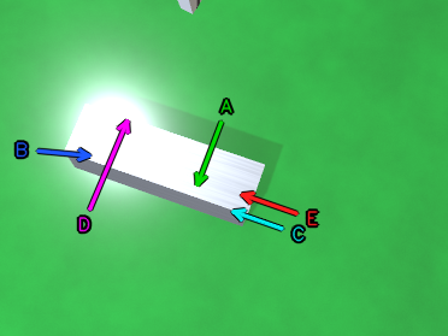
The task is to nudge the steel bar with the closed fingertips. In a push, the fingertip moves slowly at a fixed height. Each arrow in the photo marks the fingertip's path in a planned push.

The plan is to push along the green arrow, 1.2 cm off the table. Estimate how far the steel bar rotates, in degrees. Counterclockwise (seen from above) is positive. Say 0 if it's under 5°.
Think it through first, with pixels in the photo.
The push goes from [221, 122] to [197, 184].
In the photo, it goes mostly down.
The center of mass is at [165, 166].
The push's line passes right of the center of mass.
Pushing down, right of the center of mass, turns it clockwise.
Answer: -28
